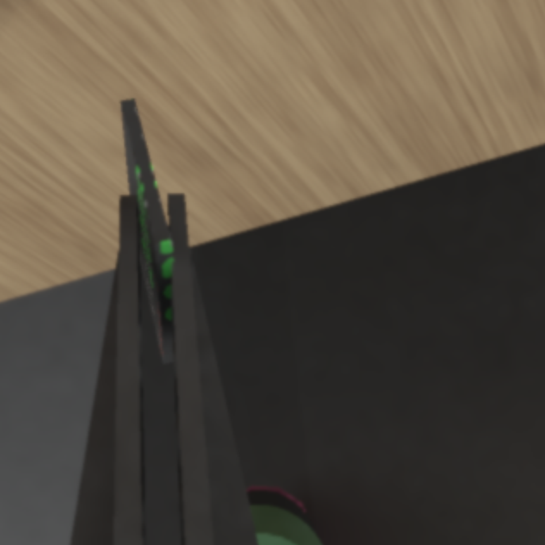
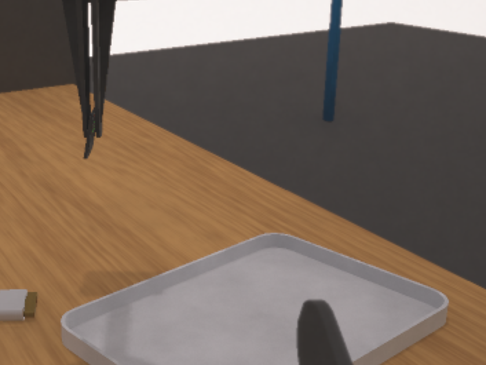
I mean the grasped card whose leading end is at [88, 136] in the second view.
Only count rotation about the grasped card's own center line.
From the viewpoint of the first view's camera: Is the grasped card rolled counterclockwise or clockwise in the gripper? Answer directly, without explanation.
Counterclockwise
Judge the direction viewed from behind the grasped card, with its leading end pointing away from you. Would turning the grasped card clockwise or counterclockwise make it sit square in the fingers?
Clockwise
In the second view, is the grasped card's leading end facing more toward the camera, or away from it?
Toward
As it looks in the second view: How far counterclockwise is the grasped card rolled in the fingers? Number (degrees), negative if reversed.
-10.1
